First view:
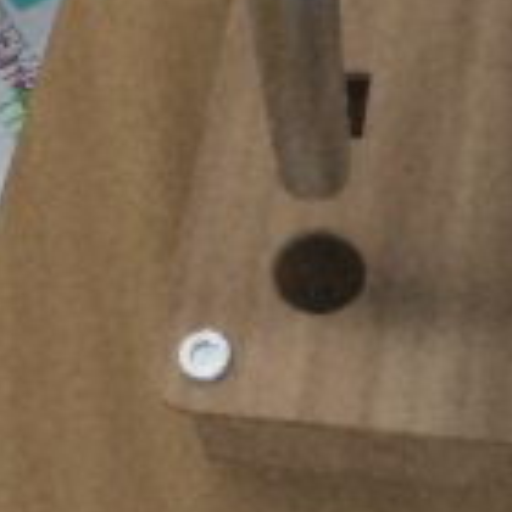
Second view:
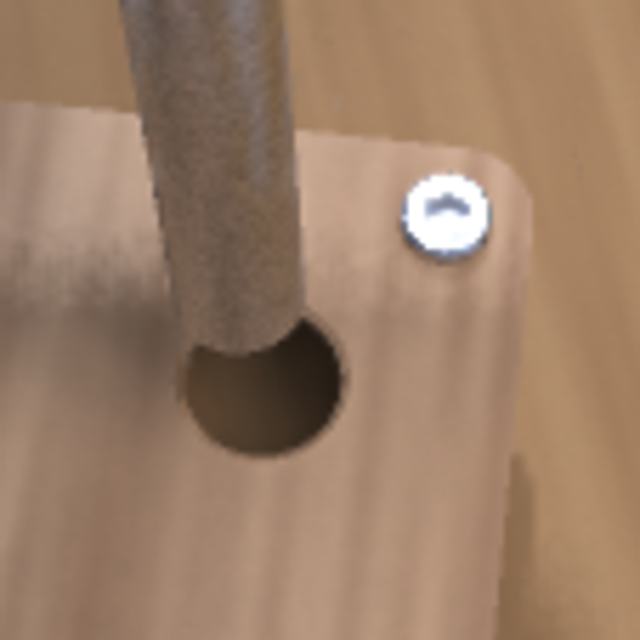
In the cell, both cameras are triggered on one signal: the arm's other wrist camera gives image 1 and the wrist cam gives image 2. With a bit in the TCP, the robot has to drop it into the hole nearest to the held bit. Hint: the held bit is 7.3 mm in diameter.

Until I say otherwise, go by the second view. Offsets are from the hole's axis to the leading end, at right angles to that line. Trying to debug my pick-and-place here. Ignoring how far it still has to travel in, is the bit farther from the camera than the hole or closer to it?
Closer
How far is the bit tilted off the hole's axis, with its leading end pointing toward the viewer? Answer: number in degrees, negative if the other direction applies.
5
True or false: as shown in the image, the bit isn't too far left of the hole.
False
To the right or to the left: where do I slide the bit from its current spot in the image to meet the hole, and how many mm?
To the right, 0.7 mm
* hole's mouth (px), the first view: (320,270)
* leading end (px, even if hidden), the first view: (314,171)
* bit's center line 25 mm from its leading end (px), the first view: (297,33)
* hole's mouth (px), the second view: (262,377)
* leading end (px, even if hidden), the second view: (240,299)
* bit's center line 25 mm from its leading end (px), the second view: (209,54)
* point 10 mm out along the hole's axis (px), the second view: (255,318)
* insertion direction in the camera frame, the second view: [-0.01, 0.39, 0.92]
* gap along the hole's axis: 17.3 mm
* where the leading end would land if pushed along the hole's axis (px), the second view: (253,404)
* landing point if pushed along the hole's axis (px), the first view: (325,255)
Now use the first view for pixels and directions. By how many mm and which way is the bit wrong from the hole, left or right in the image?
0.8 mm right
